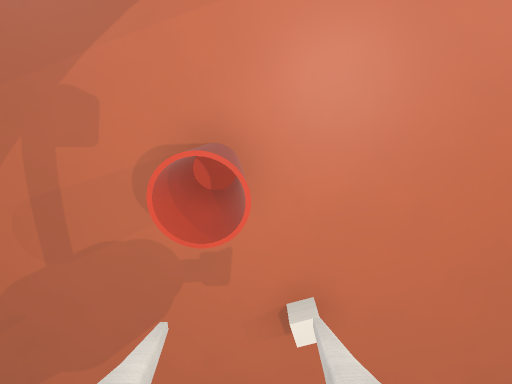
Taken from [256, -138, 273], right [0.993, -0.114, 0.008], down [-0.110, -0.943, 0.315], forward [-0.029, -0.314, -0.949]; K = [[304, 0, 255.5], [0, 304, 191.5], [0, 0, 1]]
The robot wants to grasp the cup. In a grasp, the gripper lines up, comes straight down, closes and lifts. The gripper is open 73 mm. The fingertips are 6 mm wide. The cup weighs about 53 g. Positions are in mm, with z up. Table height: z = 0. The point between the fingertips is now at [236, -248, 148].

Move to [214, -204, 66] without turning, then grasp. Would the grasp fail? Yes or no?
No

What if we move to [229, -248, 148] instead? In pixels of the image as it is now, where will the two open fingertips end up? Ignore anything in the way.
[152, 327] and [297, 323]

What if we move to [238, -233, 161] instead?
[157, 321] and [320, 316]

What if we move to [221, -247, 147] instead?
[138, 325] and [282, 321]
